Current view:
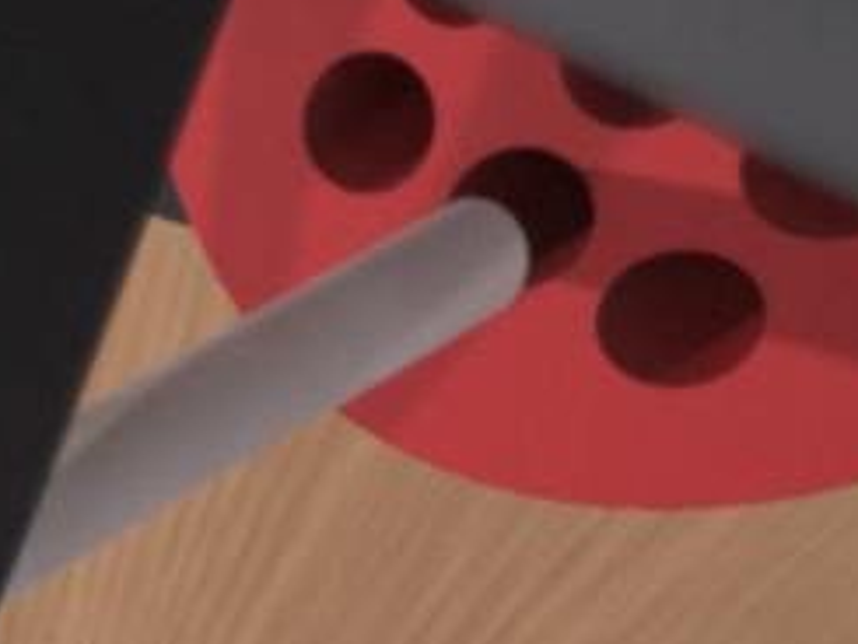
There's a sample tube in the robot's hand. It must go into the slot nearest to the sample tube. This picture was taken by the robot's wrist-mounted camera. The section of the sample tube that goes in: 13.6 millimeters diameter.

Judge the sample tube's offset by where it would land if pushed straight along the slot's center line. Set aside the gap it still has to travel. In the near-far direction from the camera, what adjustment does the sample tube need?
Move it farther from the camera.
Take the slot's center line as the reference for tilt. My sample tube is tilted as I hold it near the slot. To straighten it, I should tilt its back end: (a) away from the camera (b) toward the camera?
b
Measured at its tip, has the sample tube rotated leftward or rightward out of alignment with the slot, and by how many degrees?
Rightward, 13°
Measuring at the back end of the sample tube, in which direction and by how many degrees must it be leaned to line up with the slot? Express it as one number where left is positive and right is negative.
-13°
